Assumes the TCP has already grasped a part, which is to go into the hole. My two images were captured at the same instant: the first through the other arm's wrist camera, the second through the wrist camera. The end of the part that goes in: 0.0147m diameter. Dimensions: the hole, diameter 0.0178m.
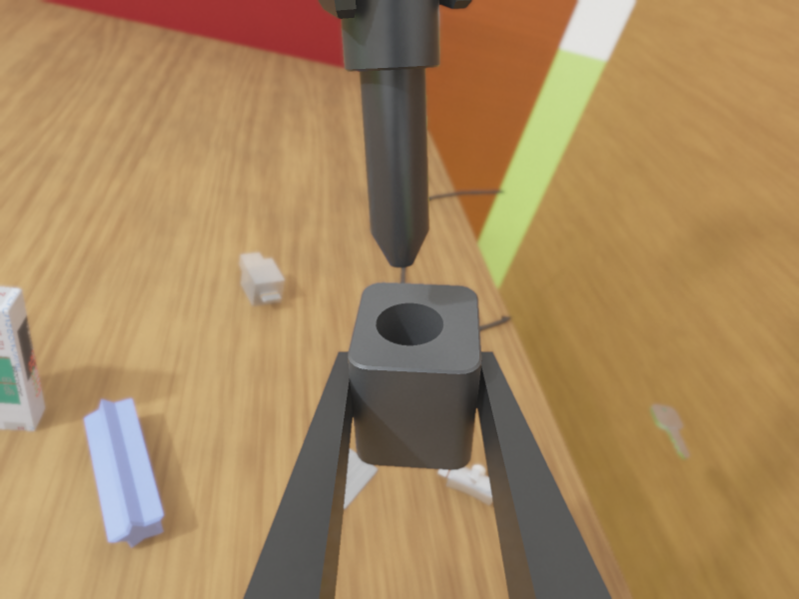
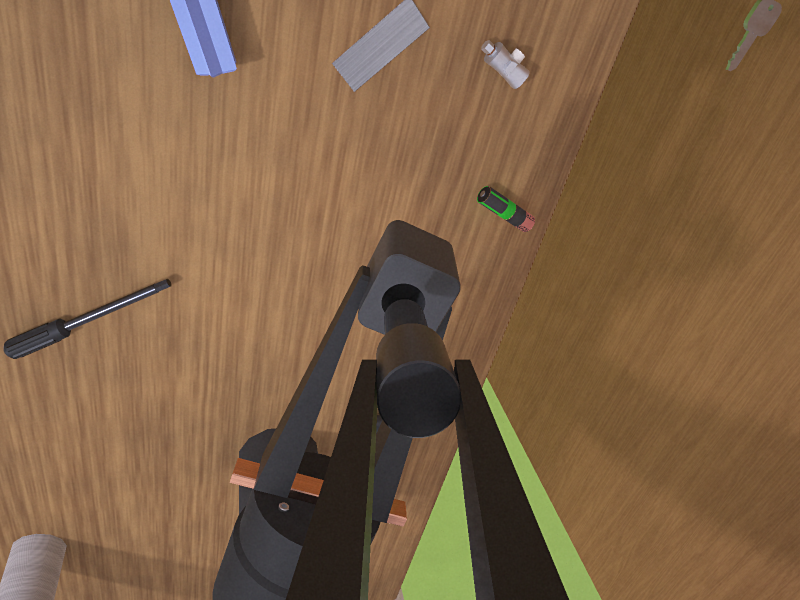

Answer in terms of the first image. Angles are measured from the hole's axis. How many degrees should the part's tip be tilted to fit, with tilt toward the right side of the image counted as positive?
-2.1°
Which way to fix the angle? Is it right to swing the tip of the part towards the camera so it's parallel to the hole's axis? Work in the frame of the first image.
no
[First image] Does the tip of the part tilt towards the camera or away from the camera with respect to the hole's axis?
towards
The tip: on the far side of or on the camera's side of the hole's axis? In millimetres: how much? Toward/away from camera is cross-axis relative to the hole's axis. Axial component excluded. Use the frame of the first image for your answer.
5 mm to the far side
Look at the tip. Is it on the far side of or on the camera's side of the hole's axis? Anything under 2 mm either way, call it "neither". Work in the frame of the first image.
far side
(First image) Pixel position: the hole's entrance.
(409, 323)
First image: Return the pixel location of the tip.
(401, 263)
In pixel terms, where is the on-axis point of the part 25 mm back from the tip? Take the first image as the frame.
(396, 162)
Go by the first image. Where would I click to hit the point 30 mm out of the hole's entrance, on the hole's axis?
(409, 221)
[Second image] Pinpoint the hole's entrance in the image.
(403, 303)
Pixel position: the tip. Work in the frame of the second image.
(403, 311)
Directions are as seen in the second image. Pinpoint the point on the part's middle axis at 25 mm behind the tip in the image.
(407, 333)
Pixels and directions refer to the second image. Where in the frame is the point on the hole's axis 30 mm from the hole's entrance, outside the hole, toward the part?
(403, 344)
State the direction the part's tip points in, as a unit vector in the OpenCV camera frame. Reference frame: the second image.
[-0.05, -0.27, 0.96]
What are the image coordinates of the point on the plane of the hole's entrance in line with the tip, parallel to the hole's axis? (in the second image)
(402, 292)
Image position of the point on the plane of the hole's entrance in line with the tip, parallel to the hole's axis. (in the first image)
(401, 312)
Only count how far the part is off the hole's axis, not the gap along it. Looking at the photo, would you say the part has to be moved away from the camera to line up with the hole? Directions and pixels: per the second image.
Yes
